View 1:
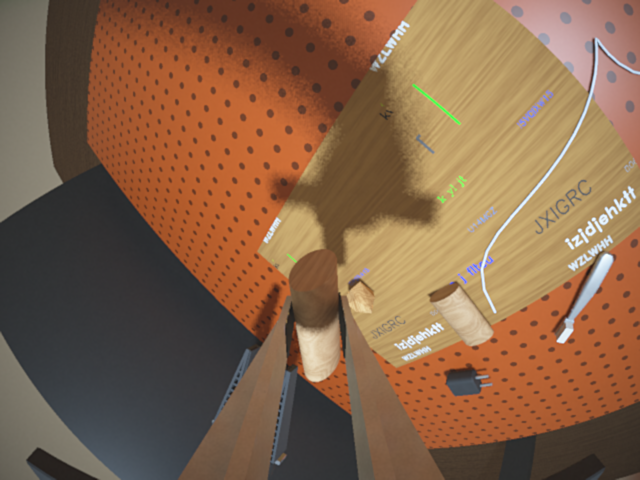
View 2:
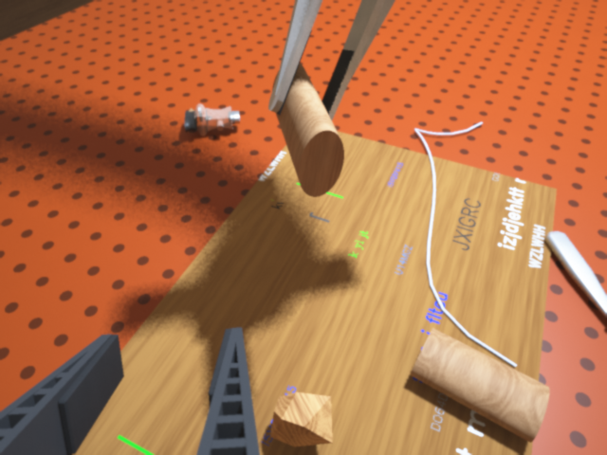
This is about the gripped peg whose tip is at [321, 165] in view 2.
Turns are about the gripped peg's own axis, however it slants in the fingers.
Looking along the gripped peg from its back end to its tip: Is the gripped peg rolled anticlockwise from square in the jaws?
no
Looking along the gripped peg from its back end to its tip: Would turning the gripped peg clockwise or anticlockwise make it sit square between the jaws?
anticlockwise
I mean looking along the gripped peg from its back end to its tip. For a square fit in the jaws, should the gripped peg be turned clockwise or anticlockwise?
anticlockwise
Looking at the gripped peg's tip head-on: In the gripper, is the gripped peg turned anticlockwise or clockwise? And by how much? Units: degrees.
anticlockwise, 21 degrees
